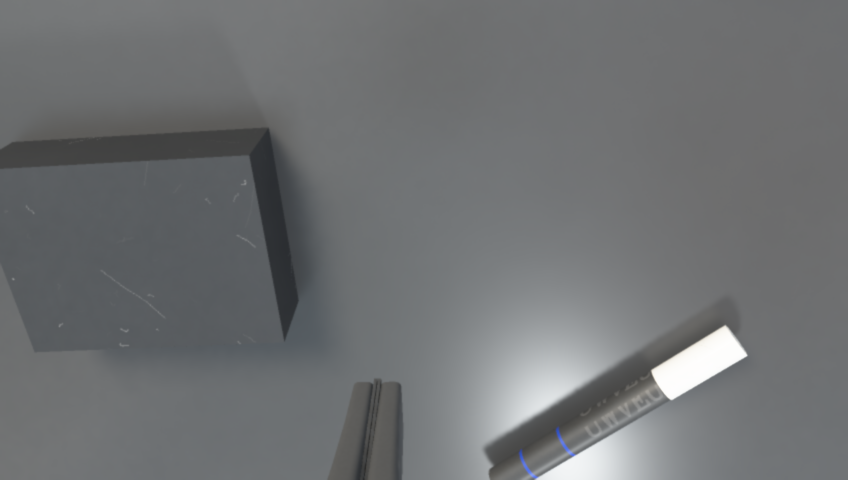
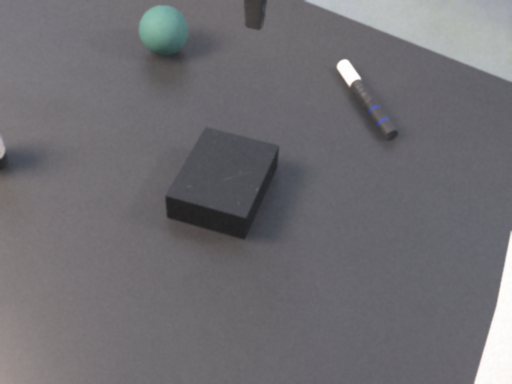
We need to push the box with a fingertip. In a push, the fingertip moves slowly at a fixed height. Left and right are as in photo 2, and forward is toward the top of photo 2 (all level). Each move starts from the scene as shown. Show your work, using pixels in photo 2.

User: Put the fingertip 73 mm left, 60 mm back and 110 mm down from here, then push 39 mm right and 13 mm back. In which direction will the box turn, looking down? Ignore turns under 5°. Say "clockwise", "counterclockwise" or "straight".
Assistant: Center of mass: (224, 180)
Path: (183, 141) to (218, 150)
Looking along the push, its line passes 30 mm left of the center of mass.
Pushing on the left turns it clockwise.
Answer: clockwise

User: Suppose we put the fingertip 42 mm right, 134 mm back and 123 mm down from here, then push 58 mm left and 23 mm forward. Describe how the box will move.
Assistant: Center of mass: (224, 180)
Path: (290, 203) to (234, 185)
Looking along the push, its line passes 1 mm right of the center of mass.
That leaves almost no lever to turn it.
Answer: It slides along with almost no turn.

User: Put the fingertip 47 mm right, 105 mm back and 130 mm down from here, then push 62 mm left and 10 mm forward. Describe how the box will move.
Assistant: Center of mass: (224, 180)
Path: (293, 187) to (235, 178)
Looking along the push, its line passes 14 mm right of the center of mass.
Pushing on the right turns it counterclockwise.
Answer: It slides, and turns counterclockwise by about 15° (seen from above).

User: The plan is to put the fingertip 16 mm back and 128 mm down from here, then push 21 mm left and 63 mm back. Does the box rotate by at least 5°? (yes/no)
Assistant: Center of mass: (224, 180)
Path: (249, 129) to (230, 167)
Looking along the push, its line passes 4 mm right of the center of mass.
That leaves almost no lever to turn it.
Answer: no
